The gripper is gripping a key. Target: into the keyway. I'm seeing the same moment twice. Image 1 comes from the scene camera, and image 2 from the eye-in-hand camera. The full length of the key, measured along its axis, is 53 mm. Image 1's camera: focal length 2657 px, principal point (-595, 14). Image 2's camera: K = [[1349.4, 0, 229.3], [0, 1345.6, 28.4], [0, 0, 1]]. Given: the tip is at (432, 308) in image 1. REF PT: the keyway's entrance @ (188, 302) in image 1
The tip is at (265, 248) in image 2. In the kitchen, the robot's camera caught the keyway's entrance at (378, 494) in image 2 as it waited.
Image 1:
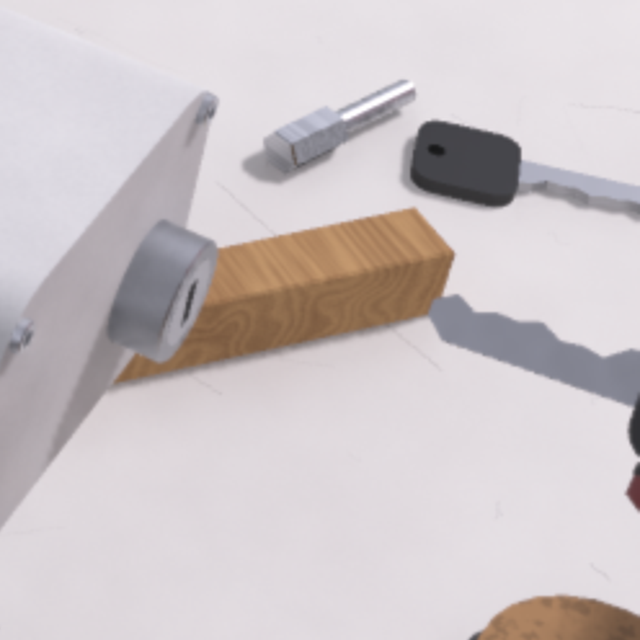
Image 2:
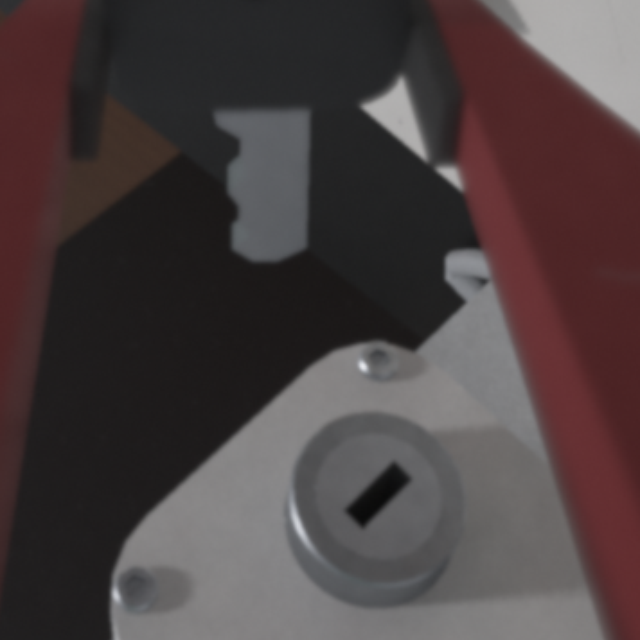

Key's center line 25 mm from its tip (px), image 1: (605, 367)
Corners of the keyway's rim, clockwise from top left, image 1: (197, 276), (188, 317), (179, 328), (189, 287)
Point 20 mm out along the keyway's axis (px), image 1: (316, 360)
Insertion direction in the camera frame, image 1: [-0.80, -0.37, 0.48]
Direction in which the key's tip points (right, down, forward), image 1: [-0.79, -0.28, 0.55]
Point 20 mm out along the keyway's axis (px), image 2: (403, 425)
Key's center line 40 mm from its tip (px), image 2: (257, 29)
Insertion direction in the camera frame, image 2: [-0.04, 0.62, 0.78]
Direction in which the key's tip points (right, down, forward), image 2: [0.04, 0.57, 0.82]
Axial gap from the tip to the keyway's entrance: 29.6 mm
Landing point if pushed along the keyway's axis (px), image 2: (250, 371)
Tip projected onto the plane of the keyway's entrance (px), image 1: (244, 228)
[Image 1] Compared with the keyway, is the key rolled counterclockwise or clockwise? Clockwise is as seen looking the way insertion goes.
Clockwise
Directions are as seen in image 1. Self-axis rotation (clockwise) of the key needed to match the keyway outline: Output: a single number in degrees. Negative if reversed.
-43.5
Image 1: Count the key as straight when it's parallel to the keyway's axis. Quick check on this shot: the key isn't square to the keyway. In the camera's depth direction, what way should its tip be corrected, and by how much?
Toward the camera, 4.1°
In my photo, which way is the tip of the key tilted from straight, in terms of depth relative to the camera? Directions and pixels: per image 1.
Away from the camera
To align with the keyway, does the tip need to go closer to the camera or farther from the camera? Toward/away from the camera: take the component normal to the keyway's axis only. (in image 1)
Closer
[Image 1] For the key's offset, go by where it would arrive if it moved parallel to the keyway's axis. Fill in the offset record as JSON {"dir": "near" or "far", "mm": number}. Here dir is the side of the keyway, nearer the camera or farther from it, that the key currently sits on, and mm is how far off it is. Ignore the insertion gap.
{"dir": "far", "mm": 15.1}
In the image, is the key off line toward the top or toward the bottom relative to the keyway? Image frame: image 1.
Toward the top
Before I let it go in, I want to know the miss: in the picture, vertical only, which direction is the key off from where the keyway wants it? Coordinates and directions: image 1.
Up
